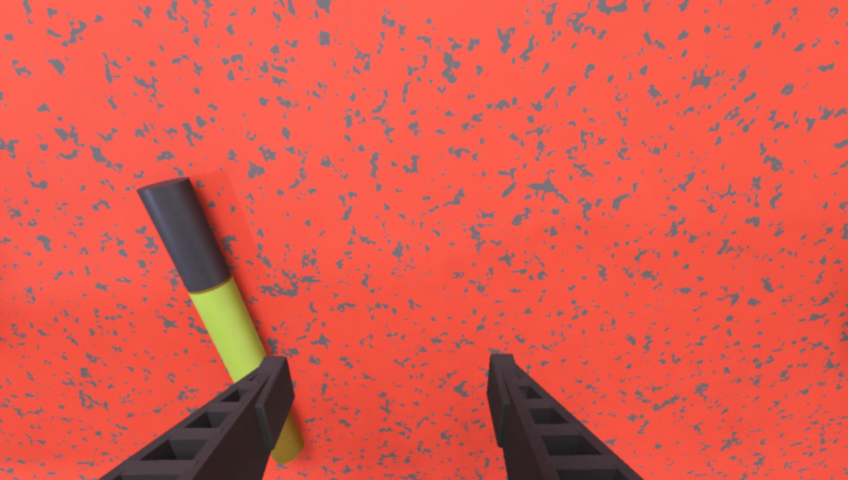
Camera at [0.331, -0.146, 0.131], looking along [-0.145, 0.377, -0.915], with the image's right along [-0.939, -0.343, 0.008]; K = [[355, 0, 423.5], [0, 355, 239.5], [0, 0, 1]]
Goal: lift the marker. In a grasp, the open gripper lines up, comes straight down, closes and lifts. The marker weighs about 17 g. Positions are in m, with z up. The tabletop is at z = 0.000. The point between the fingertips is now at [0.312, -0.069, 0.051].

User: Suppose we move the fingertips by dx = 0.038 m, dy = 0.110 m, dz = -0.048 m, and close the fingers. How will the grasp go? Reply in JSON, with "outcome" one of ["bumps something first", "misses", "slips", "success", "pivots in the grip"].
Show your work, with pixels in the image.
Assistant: Open fingertips: [206, 439] and [318, 438]
Their height above the table: 0.003 m
Way in: clear.
The fingers overlap it by 0.013 m from their tips.
Width at the pads: 0.015 m
Once gripped, the pads press on it head-on.
Weight: about 17 g
Center of mass: [237, 339], 0.068 m horizontally from the middle of where it's gripped
The pads can hold that.
Answer: {"outcome": "success"}

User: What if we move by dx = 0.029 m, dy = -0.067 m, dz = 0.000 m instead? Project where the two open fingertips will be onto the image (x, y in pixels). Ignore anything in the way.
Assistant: [222, 118] and [494, 115]

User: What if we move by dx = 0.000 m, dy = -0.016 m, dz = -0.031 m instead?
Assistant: [329, 278] and [491, 277]

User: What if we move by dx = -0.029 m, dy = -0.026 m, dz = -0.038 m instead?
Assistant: [415, 271] and [569, 269]

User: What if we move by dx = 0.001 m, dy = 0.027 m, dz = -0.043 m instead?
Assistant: [310, 345] and [443, 344]

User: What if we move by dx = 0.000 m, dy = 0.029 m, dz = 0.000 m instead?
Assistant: [273, 439] and [451, 437]

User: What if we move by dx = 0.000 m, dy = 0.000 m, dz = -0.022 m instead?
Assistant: [312, 329] and [477, 328]
